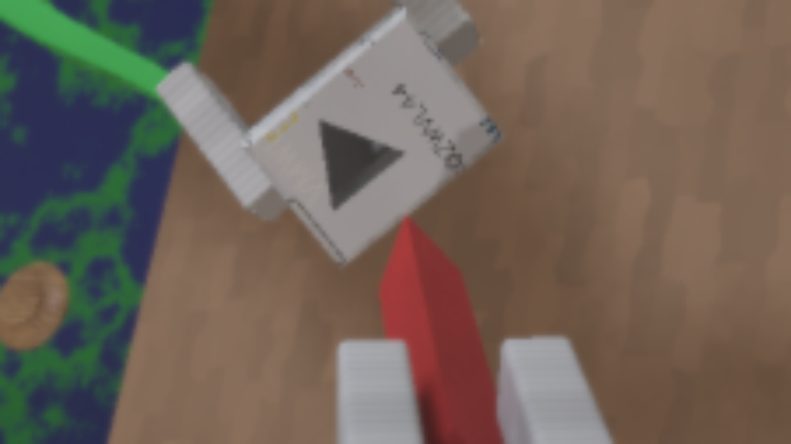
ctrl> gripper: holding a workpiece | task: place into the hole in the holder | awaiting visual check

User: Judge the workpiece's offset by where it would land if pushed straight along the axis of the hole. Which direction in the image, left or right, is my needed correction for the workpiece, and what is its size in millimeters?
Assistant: Left, 11 mm
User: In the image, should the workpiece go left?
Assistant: Yes
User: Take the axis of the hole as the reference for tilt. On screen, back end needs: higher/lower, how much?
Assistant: Higher, 12°
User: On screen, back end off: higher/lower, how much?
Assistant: Lower, 12°
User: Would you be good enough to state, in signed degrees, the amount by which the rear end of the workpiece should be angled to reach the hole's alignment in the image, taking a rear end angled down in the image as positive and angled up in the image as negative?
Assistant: -12°
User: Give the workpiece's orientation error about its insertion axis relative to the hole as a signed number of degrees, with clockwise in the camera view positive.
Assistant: 26°
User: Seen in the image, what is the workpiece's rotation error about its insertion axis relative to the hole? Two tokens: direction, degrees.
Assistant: clockwise 26
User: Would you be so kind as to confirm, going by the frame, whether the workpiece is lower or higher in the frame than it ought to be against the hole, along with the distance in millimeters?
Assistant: Lower, 14 mm
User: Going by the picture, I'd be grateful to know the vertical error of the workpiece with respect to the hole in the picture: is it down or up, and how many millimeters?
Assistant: Down, 14 mm
